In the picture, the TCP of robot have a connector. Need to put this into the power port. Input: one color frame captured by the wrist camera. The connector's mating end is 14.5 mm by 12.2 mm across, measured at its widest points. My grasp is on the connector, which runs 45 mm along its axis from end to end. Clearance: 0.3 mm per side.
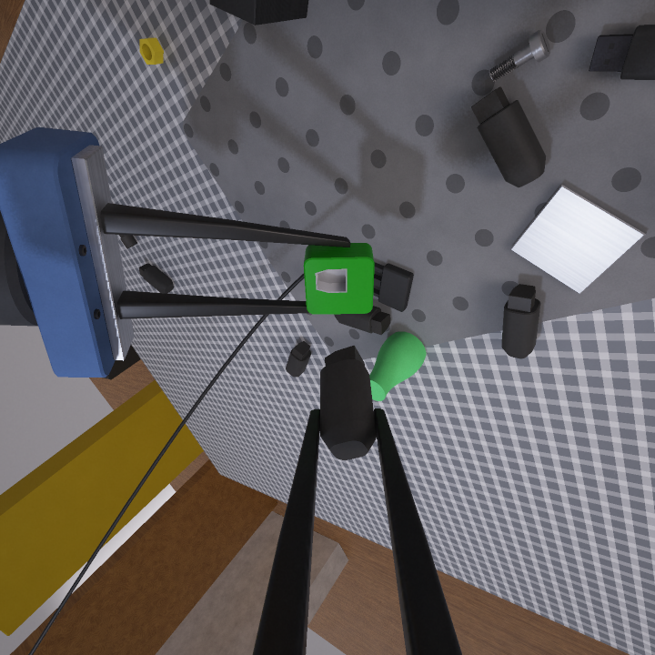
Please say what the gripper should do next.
Swing the connector's rear end 7° closer to the camera, pivoting on its tip. Roll it 22° clockwise, as seen from its rear end. Shift the connector 6 mm left and 9 mm closer to the camera. Then guide it straight in.

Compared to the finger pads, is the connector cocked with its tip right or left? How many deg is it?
1° left

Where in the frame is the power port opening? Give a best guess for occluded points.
x=331, y=281

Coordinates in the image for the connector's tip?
x=344, y=358

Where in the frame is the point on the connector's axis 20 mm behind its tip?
x=346, y=395

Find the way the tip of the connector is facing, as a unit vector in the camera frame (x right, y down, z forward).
[-0.01, -0.68, 0.73]

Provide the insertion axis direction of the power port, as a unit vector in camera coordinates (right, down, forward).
[0.02, -0.59, 0.81]

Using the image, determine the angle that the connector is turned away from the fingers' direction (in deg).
21

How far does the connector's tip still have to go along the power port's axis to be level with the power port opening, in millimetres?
52 mm

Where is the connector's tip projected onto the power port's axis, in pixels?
x=330, y=342

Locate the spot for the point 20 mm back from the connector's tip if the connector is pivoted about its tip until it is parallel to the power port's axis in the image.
x=344, y=391
